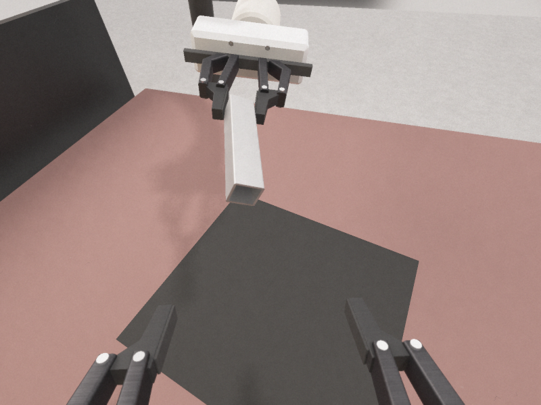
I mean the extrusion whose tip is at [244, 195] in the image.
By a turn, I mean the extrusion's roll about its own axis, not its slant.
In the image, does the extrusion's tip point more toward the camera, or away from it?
Toward
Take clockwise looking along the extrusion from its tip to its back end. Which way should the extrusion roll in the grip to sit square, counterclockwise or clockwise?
Counterclockwise
